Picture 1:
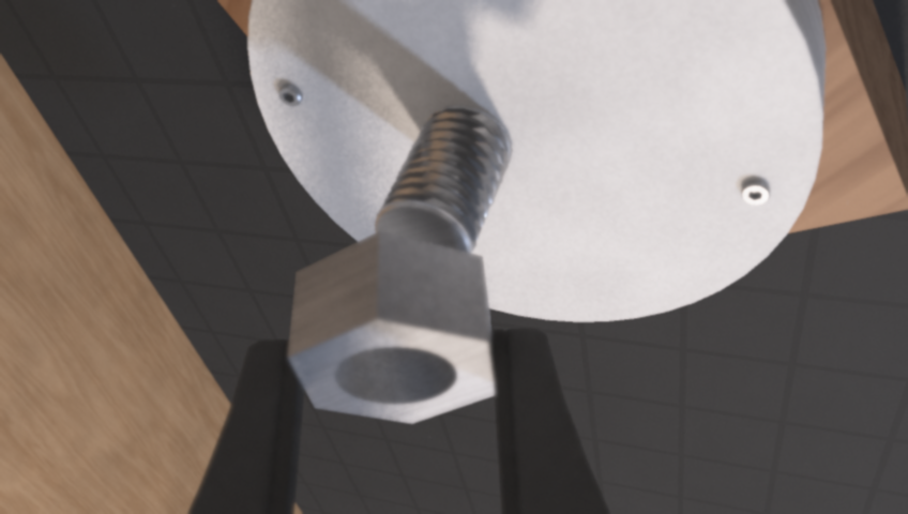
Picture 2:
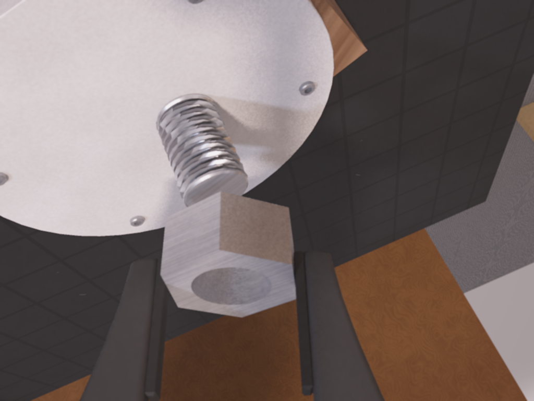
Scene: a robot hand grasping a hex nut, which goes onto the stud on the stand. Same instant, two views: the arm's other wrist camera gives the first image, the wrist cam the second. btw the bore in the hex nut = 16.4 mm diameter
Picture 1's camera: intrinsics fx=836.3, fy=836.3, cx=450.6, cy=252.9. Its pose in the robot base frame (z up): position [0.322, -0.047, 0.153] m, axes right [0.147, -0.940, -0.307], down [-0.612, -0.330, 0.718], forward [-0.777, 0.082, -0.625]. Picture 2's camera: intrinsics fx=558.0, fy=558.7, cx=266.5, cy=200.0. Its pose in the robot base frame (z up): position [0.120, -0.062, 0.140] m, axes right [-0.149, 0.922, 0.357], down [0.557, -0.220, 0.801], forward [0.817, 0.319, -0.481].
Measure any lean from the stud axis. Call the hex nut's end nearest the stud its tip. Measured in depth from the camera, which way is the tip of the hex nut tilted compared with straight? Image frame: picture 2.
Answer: Away from the camera

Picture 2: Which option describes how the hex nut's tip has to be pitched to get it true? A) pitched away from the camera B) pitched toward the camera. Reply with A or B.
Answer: B

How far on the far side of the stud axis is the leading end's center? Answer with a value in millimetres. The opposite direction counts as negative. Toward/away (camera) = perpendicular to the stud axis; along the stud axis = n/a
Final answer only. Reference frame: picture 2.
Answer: +0.1

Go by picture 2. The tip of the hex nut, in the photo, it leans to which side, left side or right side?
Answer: right
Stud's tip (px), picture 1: [421, 241]
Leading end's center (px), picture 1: [397, 292]
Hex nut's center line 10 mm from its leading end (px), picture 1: [396, 353]
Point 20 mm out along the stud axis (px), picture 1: [373, 345]
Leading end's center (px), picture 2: [232, 230]
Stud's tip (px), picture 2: [217, 193]
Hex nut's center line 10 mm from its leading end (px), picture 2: [231, 271]
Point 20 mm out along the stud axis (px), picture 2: [247, 269]
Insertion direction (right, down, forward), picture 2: [-0.36, -0.80, 0.48]
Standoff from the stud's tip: 10.3 mm
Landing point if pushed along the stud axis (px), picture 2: [217, 193]
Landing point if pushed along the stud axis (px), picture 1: [420, 241]
